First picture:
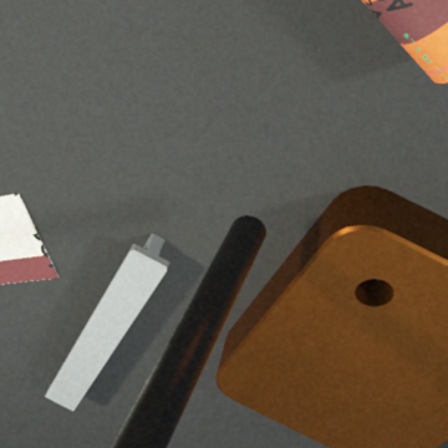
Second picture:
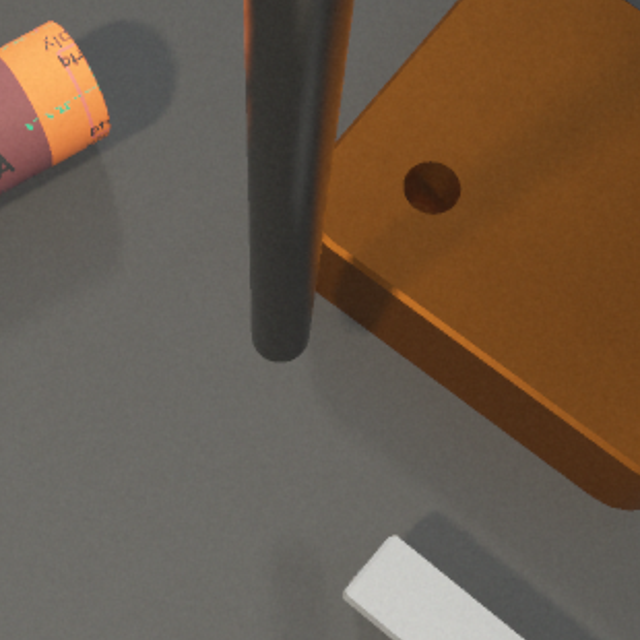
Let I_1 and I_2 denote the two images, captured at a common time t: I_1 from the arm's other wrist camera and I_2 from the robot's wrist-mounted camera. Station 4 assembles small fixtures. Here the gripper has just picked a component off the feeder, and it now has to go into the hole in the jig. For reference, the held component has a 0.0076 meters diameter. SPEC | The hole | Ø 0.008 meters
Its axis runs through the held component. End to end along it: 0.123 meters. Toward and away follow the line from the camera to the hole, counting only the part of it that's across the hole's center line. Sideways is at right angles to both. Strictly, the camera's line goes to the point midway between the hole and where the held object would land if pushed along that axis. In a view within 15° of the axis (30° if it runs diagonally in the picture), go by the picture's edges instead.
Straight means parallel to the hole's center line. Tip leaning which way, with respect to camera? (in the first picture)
Away from the camera.
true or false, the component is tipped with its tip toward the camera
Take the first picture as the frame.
false
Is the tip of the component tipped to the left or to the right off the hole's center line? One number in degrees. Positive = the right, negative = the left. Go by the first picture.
6
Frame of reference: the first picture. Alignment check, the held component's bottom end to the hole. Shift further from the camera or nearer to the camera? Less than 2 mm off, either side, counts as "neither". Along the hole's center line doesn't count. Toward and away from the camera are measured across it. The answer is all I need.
further
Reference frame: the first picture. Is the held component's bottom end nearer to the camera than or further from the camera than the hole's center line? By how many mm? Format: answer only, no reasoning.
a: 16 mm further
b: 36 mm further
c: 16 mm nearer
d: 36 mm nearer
c
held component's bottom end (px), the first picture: (248, 231)
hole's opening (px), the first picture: (374, 293)
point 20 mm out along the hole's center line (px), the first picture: (370, 355)
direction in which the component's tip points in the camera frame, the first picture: [0.43, -0.59, 0.68]
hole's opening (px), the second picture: (432, 187)
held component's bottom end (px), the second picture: (280, 334)
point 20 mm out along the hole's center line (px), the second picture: (468, 114)
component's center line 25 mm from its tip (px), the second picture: (283, 274)
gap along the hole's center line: 4 mm
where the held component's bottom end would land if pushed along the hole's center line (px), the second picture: (277, 344)
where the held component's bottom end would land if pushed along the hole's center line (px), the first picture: (251, 221)
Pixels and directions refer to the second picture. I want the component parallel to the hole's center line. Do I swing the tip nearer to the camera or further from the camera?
nearer
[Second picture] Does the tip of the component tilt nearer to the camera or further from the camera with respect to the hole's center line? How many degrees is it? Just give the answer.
further, 6 degrees
